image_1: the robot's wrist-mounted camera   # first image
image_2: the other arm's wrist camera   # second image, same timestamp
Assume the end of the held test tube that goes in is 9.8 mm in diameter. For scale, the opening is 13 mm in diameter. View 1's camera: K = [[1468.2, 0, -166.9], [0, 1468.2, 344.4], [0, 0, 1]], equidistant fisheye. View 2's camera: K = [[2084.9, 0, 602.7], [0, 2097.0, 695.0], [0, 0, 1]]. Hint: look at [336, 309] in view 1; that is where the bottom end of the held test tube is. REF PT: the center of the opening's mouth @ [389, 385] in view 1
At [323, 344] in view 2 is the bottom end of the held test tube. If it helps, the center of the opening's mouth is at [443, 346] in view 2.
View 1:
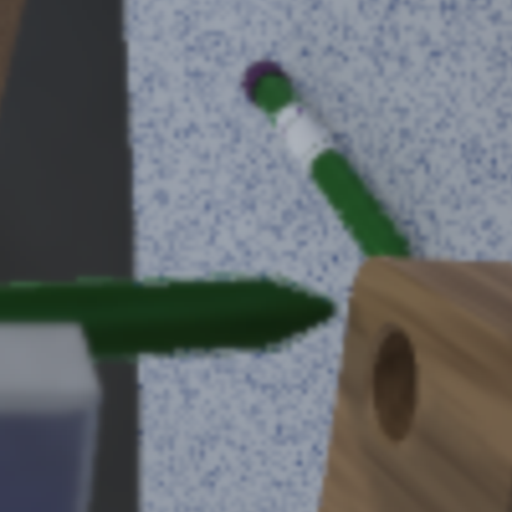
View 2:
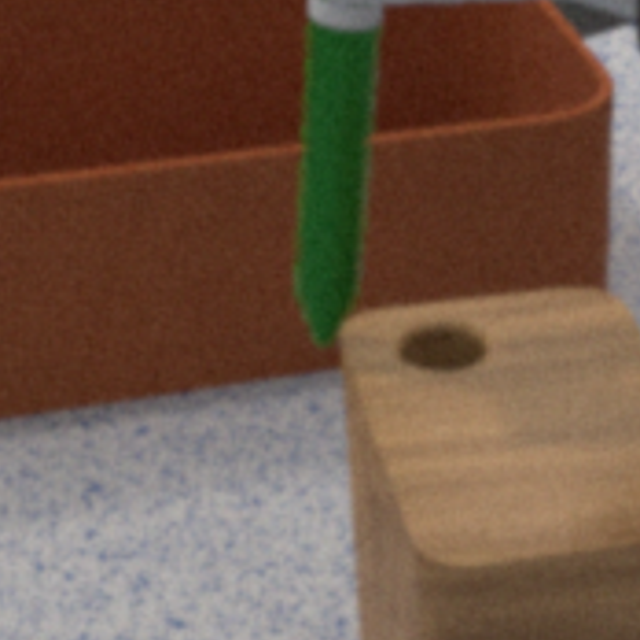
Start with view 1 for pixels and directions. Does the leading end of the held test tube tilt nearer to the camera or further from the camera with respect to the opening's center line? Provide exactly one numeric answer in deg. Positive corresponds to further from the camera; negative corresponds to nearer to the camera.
6
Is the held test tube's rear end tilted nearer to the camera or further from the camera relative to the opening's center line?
Nearer
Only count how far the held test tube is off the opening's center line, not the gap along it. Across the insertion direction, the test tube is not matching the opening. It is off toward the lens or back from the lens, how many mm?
Back from the lens, 16 mm.
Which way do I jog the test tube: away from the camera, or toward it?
toward
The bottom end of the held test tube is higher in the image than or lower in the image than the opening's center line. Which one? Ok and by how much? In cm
0.9 cm higher
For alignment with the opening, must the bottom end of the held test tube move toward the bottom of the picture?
Yes
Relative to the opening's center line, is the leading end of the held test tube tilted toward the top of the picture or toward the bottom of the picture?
Up
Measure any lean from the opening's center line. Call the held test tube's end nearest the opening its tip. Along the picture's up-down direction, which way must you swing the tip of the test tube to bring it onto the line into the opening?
Downward
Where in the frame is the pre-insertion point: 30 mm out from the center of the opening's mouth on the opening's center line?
[144, 383]
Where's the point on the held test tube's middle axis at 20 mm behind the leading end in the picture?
[192, 316]
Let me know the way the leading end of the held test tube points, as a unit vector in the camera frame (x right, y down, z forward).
[0.99, -0.05, 0.17]
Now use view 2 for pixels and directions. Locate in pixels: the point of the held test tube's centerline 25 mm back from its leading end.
[333, 191]
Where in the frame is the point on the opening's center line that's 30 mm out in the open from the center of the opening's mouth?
[438, 159]
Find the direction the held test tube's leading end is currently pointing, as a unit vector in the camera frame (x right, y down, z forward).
[-0.14, 0.77, 0.63]
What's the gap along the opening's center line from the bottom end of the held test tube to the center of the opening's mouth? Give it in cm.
0.0 cm
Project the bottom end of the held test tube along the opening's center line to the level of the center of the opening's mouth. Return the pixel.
[323, 346]
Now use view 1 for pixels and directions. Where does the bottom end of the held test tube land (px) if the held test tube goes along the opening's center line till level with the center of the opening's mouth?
[338, 309]
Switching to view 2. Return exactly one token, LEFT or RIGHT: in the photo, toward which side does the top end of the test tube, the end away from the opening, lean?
RIGHT
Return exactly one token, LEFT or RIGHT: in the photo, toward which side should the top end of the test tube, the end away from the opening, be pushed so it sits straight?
LEFT
